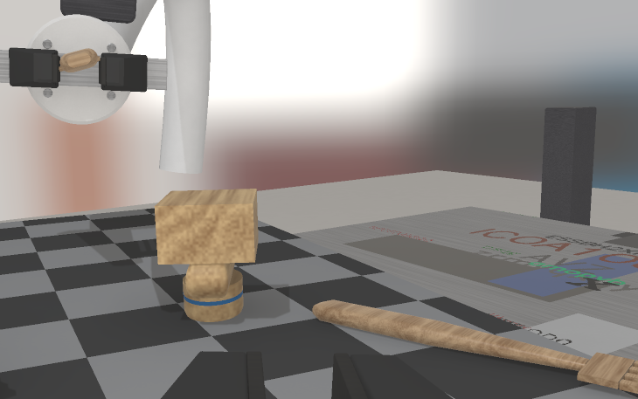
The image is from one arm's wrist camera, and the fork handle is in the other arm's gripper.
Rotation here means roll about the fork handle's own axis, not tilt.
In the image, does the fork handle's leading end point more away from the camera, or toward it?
Toward
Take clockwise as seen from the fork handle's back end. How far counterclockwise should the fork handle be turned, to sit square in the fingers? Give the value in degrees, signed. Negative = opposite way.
18
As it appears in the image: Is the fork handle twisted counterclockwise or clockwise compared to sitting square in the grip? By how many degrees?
Counterclockwise, 18 degrees
